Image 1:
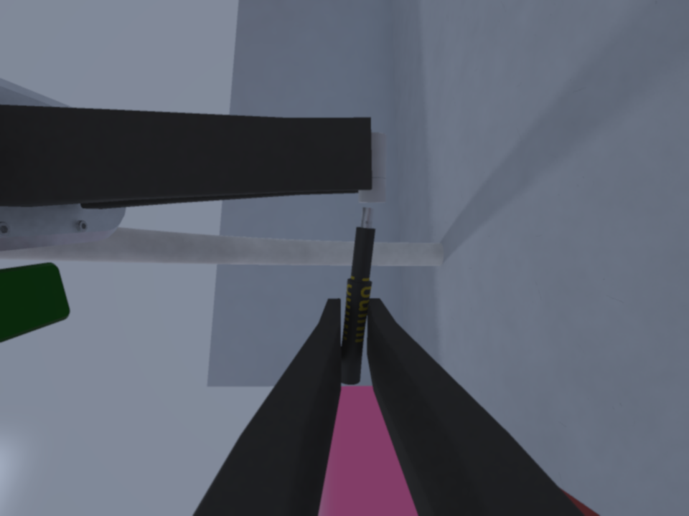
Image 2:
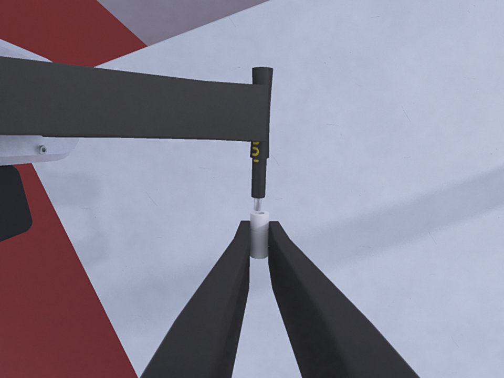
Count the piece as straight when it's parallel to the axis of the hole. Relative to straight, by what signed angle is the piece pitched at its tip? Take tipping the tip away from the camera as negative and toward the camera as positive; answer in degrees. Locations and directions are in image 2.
-6°
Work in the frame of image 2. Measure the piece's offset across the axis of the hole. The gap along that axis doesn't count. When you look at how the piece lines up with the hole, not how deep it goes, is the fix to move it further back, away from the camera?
Yes
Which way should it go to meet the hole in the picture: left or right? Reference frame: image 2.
Right
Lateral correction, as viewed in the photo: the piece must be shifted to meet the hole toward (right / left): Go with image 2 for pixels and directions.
Right
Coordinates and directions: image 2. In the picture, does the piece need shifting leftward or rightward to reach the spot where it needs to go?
It needs shifting rightward.
